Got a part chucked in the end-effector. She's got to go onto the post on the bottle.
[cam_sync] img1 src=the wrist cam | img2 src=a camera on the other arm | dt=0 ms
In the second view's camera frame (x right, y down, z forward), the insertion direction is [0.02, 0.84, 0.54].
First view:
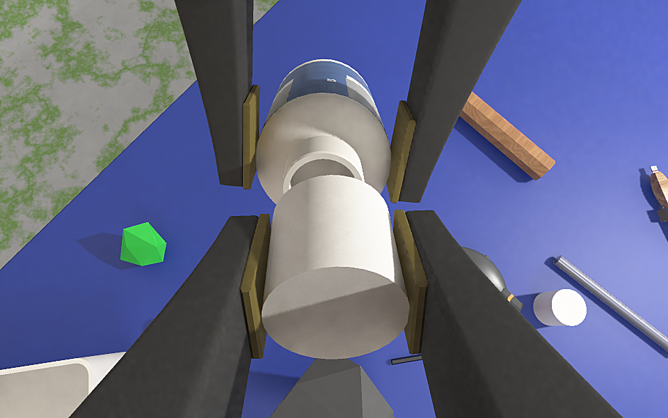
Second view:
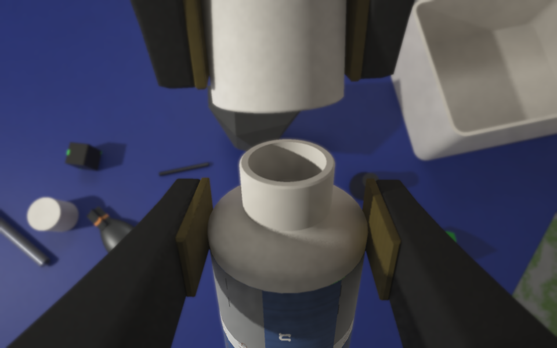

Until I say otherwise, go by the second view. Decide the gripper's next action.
Swing the part's back end 2° right and 9° toward the camera, pivoting on its leading end. Move the part 2 mm right and 1 mm toward the camera. Then push it straight on.
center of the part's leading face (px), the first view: (331,222)
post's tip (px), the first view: (323,190)
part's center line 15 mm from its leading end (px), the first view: (333,275)
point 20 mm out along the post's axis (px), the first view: (323,236)
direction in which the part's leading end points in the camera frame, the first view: [-0.03, -0.63, 0.78]
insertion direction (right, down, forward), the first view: [-0.01, -0.49, 0.87]
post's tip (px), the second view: (287,160)
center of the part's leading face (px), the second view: (278,97)
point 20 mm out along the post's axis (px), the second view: (287,64)
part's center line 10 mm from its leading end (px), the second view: (275,42)
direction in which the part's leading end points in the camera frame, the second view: [0.05, 0.92, 0.40]
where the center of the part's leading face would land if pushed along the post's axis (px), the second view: (278,158)
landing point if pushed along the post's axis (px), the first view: (330,193)

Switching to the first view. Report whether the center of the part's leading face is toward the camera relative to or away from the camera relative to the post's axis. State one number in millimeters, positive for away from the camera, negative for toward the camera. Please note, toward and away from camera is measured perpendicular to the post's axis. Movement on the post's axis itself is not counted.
1

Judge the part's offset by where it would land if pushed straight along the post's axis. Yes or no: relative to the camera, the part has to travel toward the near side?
Yes
